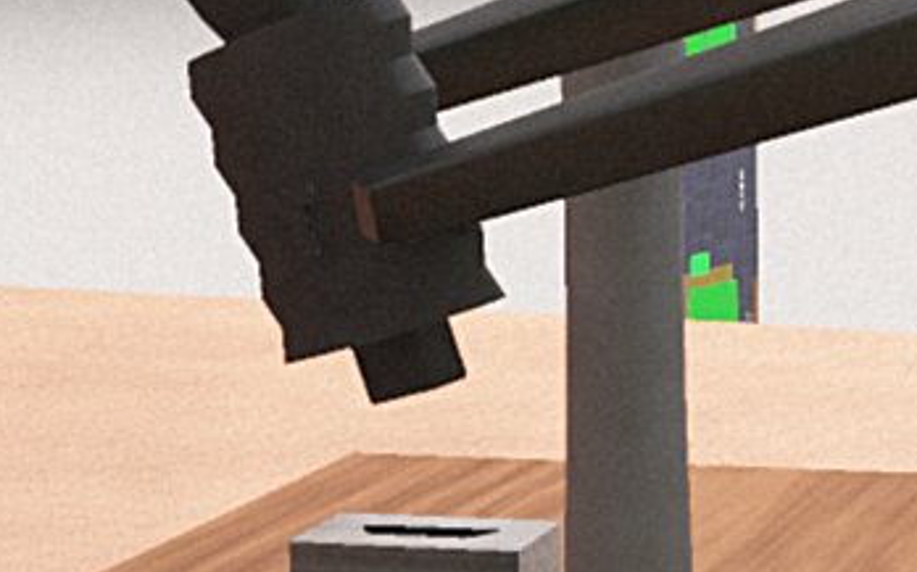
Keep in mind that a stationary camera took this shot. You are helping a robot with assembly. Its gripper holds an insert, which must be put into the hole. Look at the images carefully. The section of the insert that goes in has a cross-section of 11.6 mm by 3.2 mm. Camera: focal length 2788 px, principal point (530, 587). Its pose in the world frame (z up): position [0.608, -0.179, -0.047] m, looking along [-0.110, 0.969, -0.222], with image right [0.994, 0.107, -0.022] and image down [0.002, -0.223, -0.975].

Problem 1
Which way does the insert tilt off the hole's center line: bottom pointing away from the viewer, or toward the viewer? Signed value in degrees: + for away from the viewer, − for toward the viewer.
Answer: -4
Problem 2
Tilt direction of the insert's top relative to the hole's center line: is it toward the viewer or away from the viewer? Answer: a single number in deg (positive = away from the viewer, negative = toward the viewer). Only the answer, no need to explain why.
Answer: +4
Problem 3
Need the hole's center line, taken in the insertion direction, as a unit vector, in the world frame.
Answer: [0.00, 0.00, -1.00]
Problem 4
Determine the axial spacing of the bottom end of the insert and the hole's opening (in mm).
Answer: 12
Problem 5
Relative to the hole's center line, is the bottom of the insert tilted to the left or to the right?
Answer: right
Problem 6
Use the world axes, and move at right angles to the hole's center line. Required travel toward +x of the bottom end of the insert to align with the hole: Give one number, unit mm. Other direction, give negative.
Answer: +1
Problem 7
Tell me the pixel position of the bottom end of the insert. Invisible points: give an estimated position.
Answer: (414, 393)
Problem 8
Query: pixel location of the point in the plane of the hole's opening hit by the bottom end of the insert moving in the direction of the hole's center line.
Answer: (418, 527)
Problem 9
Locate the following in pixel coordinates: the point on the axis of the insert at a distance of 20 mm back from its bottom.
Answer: (339, 178)
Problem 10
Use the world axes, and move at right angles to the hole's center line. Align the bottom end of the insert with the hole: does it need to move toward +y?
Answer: no
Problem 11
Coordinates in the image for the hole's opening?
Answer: (426, 531)
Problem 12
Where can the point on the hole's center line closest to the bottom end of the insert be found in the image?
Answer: (422, 396)
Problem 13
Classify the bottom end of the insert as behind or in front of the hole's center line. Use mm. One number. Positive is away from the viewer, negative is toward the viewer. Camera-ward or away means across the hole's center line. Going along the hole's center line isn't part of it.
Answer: +2
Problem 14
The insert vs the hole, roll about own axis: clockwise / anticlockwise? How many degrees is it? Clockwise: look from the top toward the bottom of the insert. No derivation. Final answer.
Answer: 24° clockwise
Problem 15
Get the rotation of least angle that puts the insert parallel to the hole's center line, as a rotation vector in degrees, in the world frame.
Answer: [1, 18, 0]
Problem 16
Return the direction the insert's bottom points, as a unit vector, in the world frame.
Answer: [0.31, -0.02, -0.95]
